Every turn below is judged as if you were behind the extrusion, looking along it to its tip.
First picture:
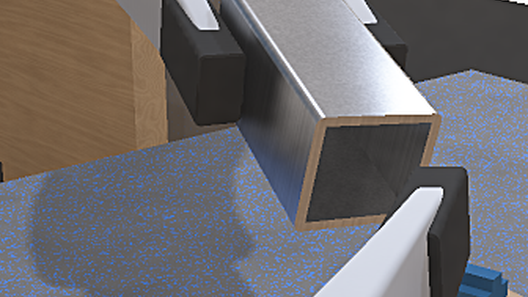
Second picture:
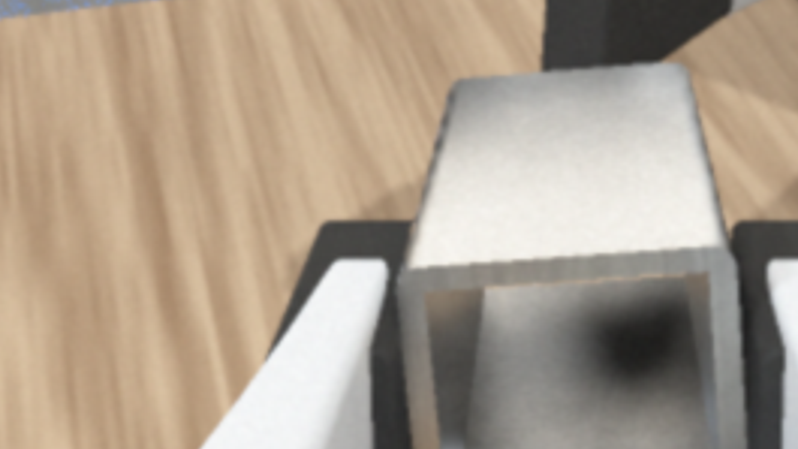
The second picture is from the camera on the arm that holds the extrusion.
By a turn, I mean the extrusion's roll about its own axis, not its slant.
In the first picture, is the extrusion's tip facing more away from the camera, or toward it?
toward

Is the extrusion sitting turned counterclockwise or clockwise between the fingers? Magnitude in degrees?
4° counterclockwise
